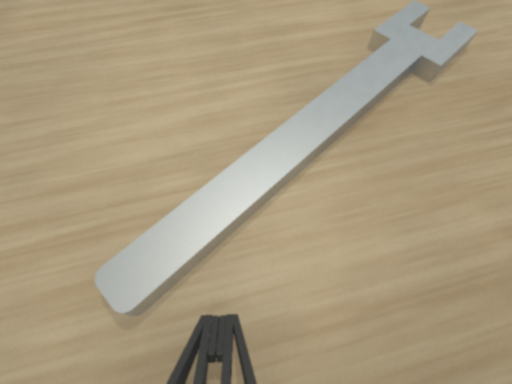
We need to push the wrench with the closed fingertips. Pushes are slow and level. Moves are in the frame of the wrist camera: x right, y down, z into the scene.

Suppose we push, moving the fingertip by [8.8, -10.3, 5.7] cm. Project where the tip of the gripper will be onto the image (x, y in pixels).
[401, 74]

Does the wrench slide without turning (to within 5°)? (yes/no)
yes
